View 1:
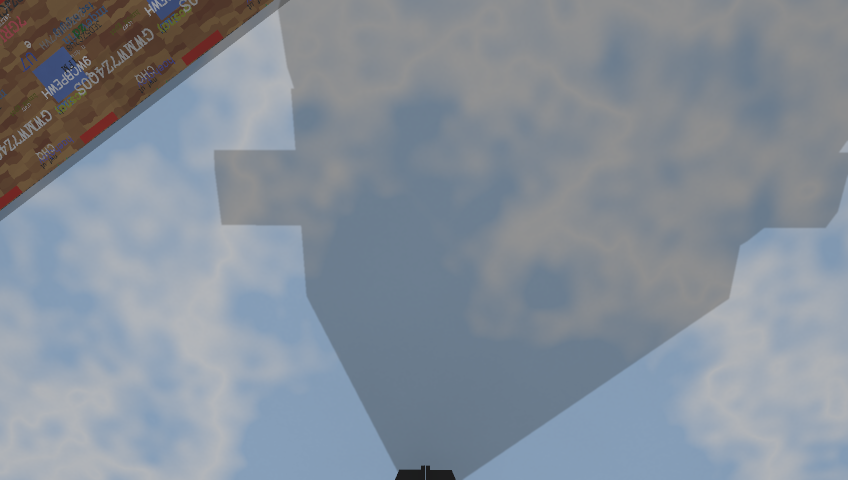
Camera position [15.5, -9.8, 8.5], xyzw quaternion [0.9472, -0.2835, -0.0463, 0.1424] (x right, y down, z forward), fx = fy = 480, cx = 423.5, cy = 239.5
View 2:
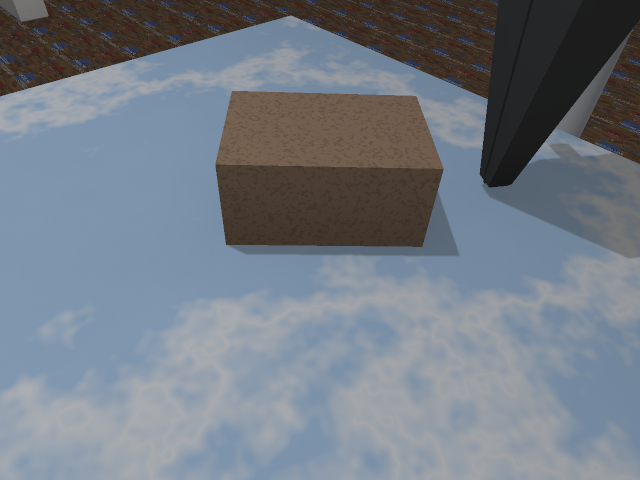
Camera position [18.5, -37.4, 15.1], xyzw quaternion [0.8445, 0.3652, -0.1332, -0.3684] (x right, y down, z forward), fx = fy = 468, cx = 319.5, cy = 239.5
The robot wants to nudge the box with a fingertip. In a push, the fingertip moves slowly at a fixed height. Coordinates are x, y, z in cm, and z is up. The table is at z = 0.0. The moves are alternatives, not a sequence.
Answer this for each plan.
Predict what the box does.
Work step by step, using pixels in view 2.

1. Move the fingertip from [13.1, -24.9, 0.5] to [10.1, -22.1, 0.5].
Center of mass: [325, 167]
Path: [431, 285] to [414, 219]
Looking along the push, its line passes 4.3 cm right of the center of mass.
Pushing on the right turns it counterclockwise.
Answer: It slides, and turns counterclockwise by about 20° (seen from above).

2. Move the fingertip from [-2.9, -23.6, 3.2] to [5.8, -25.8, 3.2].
Center of mass: [325, 167]
Path: [219, 78] to [295, 161]
Looking along the push, its line passes 1.7 cm right of the center of mass.
Pushing on the right turns it counterclockwise.
Answer: It slides, and turns counterclockwise by about 35° (seen from above).

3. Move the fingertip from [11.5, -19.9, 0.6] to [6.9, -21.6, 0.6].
Center of mass: [325, 167]
Path: [464, 213] to [371, 183]
Looking along the push, its line passes 2.0 cm right of the center of mass.
Pushing on the right turns it counterclockwise.
Answer: It slides, and turns counterclockwise by about 15° (seen from above).
